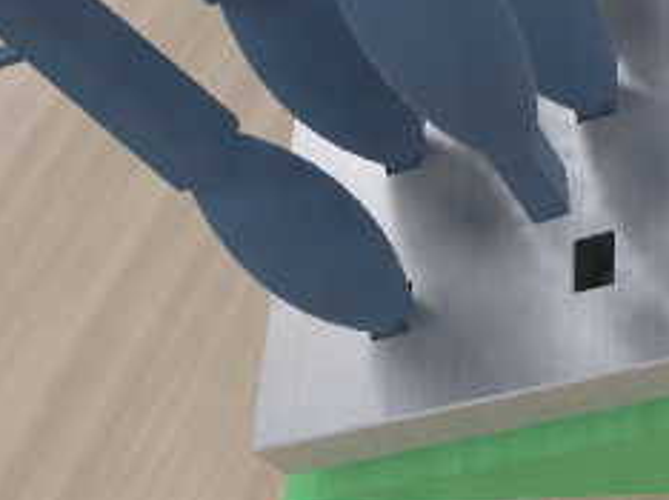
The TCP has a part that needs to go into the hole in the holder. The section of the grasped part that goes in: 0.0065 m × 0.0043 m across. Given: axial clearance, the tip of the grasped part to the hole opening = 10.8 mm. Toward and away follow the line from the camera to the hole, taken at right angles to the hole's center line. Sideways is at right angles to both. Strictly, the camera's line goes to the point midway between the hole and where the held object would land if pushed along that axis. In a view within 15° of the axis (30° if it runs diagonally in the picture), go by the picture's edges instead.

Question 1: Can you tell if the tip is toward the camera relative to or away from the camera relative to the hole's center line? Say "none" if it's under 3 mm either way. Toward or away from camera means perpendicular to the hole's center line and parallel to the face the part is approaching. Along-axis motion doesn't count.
none

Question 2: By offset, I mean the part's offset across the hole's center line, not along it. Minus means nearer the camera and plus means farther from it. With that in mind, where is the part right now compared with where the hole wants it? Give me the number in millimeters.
+1.4 mm

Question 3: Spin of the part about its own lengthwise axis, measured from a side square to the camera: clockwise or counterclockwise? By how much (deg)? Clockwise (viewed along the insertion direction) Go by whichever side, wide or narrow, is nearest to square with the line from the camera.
Clockwise, 21 deg

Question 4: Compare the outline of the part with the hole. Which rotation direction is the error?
Counterclockwise

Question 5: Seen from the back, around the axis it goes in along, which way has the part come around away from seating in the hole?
Counterclockwise

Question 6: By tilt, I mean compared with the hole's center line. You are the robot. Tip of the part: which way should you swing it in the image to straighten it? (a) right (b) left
a

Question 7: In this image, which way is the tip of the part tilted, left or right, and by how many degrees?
Left, 5 degrees

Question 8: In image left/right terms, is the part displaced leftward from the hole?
No

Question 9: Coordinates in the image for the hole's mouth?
(593, 261)

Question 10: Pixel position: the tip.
(551, 197)

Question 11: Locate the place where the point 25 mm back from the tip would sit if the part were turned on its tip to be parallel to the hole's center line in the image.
(427, 52)

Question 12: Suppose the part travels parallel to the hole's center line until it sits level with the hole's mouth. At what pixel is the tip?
(594, 248)
